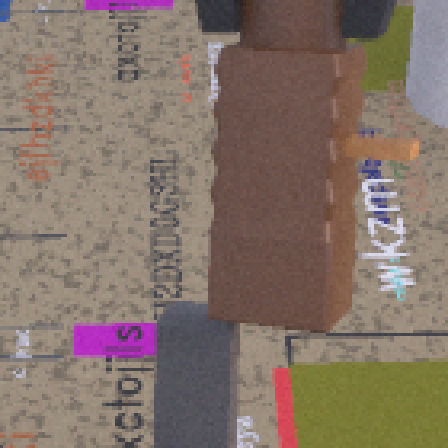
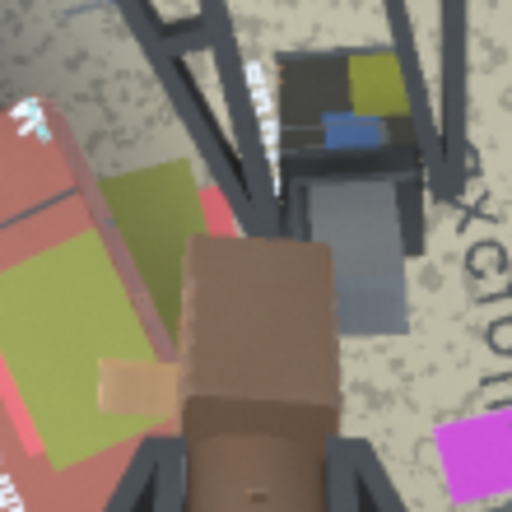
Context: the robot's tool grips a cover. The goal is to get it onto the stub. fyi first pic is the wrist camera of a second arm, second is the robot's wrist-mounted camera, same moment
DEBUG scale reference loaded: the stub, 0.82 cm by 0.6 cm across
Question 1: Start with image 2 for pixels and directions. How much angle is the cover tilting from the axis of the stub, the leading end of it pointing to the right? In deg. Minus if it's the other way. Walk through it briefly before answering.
Leading end at (255, 290)
30 mm back along its center line: (255, 477)
If it were straight, that would be at (251, 441)
The difference has a component of 2.3 px to the right
At about 13.11 px/mm, that's 2.3 / 13.11 = 0.2 mm
Its rear end leans asin(0.2 / 30) = 0° that way
Answer: 0
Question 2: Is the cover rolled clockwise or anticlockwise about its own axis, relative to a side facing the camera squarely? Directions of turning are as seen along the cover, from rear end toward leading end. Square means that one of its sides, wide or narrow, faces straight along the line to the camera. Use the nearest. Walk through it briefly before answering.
Across its leading end, its midline runs from (182, 284) to (328, 295)
Square to the camera, that would run from (182, 289) to (328, 290)
So it's rolled about 4° clockwise
Answer: clockwise
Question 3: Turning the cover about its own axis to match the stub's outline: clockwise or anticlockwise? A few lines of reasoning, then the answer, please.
Across its leading end, its midline runs from (182, 284) to (328, 295)
Matched to the stub, that would run from (182, 293) to (328, 286)
So it's rolled about 8° clockwise
Answer: anticlockwise
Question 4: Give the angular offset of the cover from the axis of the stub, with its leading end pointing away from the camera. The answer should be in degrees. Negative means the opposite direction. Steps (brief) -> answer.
If it were straight, the cover would be seen about 23° from end-on
It's seen about 29° from end-on
Its rear end leans 29 - 23 = 6° further from the camera, so its leading end points nearer to the camera
Answer: -6
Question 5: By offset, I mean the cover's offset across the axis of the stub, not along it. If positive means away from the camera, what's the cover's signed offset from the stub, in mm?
-2.8 mm
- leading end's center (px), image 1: (280, 314)
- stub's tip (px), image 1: (198, 308)
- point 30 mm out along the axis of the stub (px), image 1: (202, 30)
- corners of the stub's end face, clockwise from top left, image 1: (174, 300), (228, 304), (222, 316), (167, 312)
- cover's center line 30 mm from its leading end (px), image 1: (293, 21)
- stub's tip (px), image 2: (361, 310)
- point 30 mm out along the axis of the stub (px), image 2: (374, 464)
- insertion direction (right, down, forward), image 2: [0.08, -0.31, 0.95]
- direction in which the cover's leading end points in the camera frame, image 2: [0.07, -0.40, 0.91]
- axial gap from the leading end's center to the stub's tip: 1.3 mm
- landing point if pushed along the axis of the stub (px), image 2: (255, 284)
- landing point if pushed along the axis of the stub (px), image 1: (279, 325)
